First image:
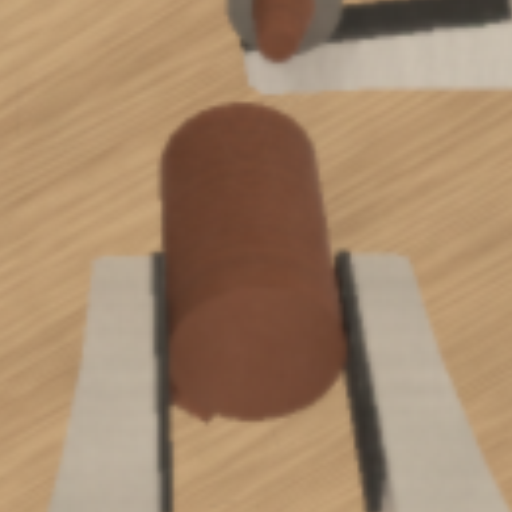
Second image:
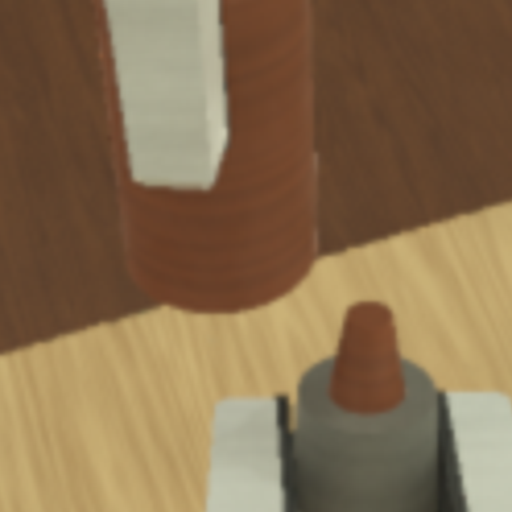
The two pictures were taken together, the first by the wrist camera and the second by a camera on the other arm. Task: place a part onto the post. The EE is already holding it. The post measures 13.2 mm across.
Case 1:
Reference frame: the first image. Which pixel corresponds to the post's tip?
(277, 46)
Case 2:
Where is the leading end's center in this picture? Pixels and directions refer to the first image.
(237, 166)
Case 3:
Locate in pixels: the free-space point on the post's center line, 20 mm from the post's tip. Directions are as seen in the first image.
(260, 161)
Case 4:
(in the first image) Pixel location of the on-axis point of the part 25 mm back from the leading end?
(253, 326)
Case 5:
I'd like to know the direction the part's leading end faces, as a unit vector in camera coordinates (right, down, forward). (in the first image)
[-0.02, -0.63, 0.77]
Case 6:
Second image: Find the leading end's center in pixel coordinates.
(221, 252)
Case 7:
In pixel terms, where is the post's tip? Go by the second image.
(369, 314)
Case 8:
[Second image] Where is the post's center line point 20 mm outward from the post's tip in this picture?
(376, 94)
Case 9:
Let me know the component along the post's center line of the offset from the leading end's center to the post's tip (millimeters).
3 mm
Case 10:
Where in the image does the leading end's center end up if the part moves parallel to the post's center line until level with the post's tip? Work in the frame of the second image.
(222, 280)
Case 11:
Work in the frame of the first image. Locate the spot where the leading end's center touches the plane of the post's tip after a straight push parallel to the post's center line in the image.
(240, 151)
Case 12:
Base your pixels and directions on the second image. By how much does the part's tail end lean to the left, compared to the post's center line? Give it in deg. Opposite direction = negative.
2
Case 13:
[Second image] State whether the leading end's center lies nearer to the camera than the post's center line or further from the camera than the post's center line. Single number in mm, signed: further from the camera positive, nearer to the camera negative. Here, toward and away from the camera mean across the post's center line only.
5
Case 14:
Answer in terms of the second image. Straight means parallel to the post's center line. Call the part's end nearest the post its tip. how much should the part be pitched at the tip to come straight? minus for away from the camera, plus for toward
+8°
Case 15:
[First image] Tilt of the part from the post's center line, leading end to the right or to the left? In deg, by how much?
Left, 9°
